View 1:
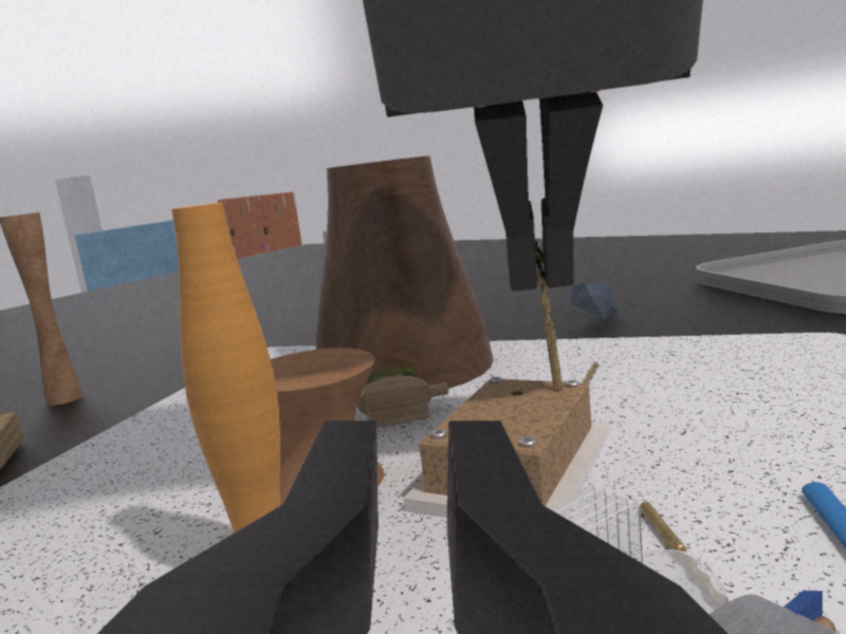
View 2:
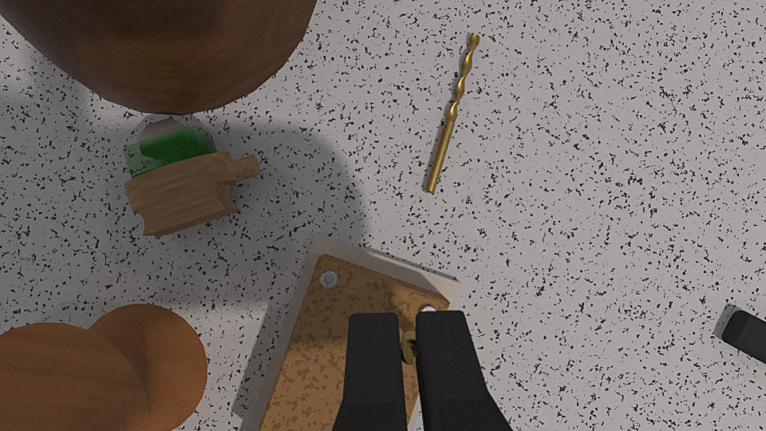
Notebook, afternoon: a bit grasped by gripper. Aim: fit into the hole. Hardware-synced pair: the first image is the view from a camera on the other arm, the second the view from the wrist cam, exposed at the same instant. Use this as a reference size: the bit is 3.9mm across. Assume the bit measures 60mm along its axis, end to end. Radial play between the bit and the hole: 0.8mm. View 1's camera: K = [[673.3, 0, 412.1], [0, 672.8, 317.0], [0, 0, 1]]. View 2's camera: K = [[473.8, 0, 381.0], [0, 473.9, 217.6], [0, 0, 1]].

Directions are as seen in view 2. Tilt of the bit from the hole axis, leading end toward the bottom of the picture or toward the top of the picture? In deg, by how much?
7 degrees down
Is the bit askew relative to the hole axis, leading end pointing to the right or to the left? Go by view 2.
Right
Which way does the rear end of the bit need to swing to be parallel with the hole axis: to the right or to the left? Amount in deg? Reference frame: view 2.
4 degrees right
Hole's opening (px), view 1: [517, 393]
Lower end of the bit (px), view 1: [558, 389]
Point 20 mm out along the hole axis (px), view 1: [513, 346]
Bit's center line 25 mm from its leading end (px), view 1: [549, 328]
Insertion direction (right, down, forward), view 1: [0.12, 0.97, 0.22]
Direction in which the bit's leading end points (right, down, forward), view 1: [0.17, 0.98, 0.08]
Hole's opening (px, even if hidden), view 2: [357, 330]
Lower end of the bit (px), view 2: [409, 329]
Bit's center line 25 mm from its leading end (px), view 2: [409, 337]
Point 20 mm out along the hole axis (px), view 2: [354, 345]
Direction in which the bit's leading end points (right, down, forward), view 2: [0.06, 0.16, 0.99]
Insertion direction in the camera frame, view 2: [0.00, 0.03, 1.00]
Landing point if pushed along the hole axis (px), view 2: [409, 329]
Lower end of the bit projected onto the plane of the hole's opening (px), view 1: [558, 390]
